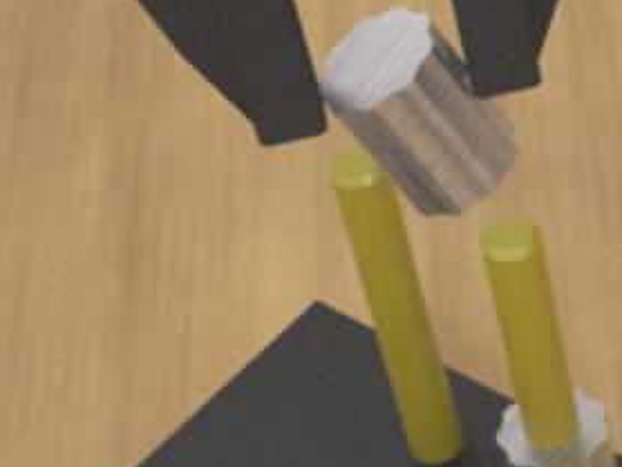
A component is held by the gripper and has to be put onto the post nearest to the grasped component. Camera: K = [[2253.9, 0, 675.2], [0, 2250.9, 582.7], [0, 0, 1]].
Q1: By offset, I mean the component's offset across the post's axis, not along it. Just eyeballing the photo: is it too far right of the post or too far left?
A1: It's too far left.
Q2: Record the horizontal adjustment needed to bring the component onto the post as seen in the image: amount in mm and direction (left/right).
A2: 4 mm right
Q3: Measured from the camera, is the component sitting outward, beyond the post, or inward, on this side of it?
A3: Outward
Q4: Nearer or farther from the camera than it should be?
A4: farther
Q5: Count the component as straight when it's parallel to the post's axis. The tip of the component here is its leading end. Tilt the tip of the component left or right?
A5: Left
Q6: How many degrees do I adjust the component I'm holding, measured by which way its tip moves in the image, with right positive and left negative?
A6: -21.0°
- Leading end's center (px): (464, 167)
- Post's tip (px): (509, 233)
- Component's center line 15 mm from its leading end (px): (398, 87)
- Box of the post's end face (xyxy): [486, 216, 532, 249]
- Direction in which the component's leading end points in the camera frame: [0.44, 0.49, 0.75]
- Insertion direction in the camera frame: [0.10, 0.60, 0.79]
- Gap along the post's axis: 11 mm
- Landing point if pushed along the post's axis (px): (478, 229)
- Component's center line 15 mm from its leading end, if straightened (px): (441, 71)
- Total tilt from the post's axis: 21.0°
